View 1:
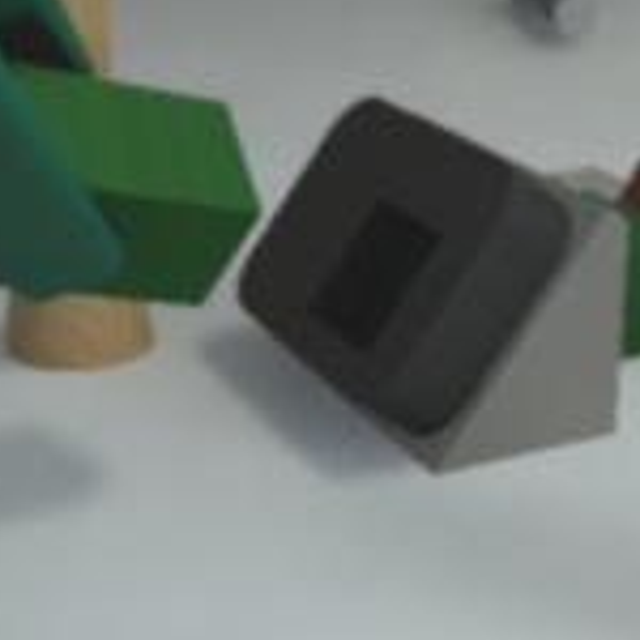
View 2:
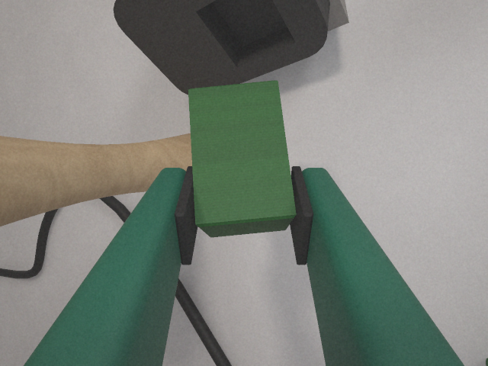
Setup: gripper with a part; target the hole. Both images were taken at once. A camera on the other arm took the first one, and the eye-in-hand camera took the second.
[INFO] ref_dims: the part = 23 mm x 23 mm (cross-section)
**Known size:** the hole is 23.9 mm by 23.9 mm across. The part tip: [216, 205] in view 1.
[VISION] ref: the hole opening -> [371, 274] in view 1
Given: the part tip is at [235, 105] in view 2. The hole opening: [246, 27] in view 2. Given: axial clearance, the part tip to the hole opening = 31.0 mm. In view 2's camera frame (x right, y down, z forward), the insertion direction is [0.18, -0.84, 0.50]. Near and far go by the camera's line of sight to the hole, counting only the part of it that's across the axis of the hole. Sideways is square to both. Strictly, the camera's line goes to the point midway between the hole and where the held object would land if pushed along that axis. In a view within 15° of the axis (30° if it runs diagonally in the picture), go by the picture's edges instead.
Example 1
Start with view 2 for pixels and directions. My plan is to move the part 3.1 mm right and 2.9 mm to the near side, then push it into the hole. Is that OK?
No. That move goes the wrong way. Tilt the part's back end 19 degrees left and 12 degrees to the near side, pivoting on its tip. Twist it 32 degrees counterclockwise, as seen from its back end. Shift the part 3.1 mm left and 2.9 mm to the near side. Then push it straight in.
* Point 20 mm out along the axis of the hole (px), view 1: [283, 217]
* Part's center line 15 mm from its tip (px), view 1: [128, 193]
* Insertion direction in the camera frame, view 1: [0.68, 0.41, 0.61]
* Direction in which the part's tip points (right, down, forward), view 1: [0.79, 0.04, 0.61]
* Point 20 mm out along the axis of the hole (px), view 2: [234, 68]
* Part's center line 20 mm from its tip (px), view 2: [241, 171]
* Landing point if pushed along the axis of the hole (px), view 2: [253, 37]
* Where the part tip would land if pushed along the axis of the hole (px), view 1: [358, 295]
